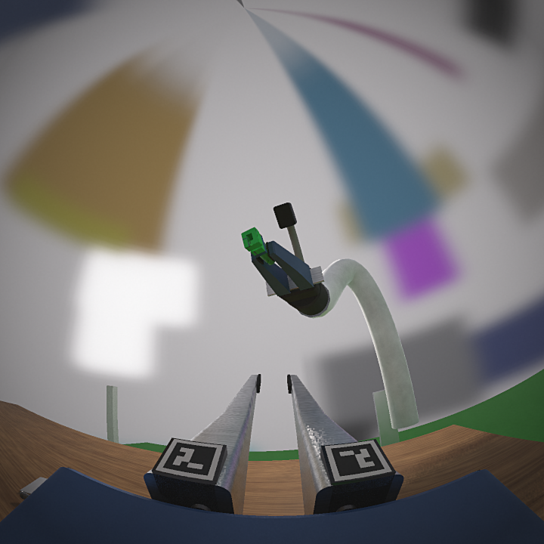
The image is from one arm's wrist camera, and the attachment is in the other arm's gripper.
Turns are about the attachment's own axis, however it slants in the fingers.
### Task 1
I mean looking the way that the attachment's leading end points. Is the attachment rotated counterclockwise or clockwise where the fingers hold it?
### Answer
clockwise
